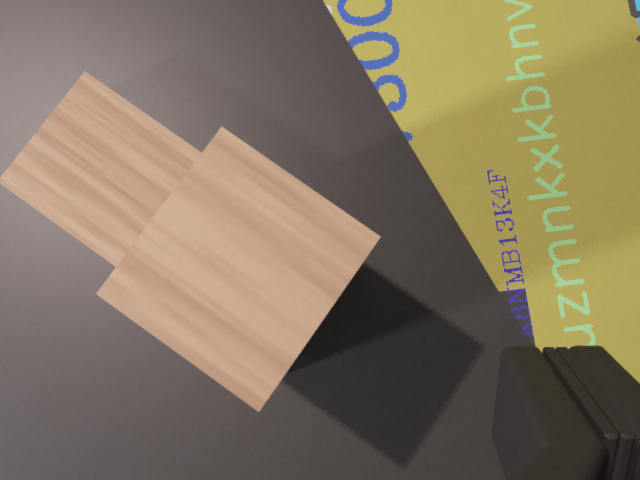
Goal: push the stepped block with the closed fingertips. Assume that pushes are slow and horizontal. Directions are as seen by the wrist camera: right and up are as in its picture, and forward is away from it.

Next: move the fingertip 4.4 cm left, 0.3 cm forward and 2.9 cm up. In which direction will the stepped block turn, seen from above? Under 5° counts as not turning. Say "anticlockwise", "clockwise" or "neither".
anticlockwise

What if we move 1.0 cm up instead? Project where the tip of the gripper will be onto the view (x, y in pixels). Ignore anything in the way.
[546, 341]

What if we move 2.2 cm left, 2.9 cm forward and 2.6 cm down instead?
[408, 474]

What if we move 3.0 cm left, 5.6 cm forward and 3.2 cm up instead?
[365, 231]

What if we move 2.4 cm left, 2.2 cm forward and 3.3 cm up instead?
[404, 225]

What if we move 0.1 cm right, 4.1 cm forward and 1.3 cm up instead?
[490, 302]

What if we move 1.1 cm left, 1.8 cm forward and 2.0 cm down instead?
[468, 465]

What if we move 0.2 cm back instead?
[550, 397]
